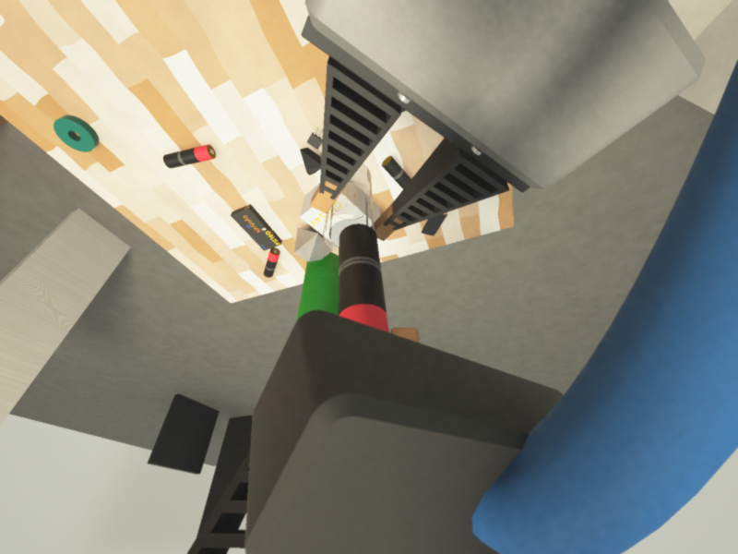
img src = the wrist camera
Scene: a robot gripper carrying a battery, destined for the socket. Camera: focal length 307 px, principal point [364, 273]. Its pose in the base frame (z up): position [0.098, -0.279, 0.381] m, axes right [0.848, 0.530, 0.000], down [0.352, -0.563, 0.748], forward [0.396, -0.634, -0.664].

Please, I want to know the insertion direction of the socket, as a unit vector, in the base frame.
[0.00, -0.04, -1.00]

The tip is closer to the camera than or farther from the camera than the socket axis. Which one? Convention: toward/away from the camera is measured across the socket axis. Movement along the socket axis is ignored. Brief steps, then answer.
Tip at [358, 238], socket at [348, 235]
Gap along the axis ≈ 8.0 mm
Pushed straight in, it lands at [358, 228]
Its miss has a component of 7.5 px closer to the camera
Scale that way ≈ 1.57 px/mm
Offset = 7.5 / 1.57 = 4.8 mm
So: closer

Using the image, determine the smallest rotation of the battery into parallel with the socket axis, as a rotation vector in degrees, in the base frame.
[1, -2, 0]

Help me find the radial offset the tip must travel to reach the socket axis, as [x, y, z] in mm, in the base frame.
[-1.6, -6.4, 0.2]

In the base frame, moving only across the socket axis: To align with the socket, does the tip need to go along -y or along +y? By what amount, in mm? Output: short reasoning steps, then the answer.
Move right ≈ -4.5 mm, along [0.87, 0.50, -0.02]
Move farther from the camera ≈ 4.8 mm, along [0.50, -0.87, 0.03]
y: -4.5 × 0.5 + 4.8 × -0.87 = -6.4 mm
So: -y, 6.4 mm

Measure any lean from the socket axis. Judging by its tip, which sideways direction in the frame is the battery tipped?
Left

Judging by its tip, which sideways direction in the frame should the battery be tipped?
Right

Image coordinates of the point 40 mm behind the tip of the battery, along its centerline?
[361, 305]

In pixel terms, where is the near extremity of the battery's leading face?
[358, 223]

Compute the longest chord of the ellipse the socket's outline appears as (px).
40 px

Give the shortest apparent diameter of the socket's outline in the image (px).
31 px

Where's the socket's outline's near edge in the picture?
[348, 219]

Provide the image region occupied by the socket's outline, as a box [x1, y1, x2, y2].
[329, 219, 368, 250]

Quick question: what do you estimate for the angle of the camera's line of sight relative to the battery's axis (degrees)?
40 deg

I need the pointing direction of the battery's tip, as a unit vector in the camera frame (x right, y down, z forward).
[-0.05, -0.73, 0.69]
